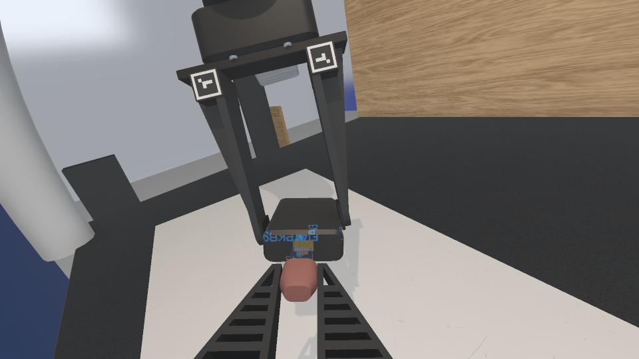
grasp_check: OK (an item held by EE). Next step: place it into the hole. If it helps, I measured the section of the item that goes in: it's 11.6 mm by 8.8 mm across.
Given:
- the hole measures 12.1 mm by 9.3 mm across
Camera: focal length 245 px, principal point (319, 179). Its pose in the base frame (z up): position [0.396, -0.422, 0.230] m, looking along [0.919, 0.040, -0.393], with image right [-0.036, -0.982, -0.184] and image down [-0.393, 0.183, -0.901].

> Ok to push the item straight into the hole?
Yes. It's lined up and straight, so push it straight in.
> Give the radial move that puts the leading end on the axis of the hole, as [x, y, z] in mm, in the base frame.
[0.0, 0.0, 0.0]
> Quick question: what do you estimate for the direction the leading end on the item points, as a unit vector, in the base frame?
[0.99, 0.00, -0.17]
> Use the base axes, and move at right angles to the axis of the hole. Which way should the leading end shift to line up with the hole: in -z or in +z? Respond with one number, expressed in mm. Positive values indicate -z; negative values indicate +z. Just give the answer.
0
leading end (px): (302, 252)
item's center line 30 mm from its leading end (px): (298, 287)
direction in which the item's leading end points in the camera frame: [0.00, -0.24, 0.97]
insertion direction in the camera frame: [0.00, -0.24, 0.97]
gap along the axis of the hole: 7 mm
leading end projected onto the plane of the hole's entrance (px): (303, 245)
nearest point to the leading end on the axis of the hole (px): (302, 252)
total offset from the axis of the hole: 0 mm
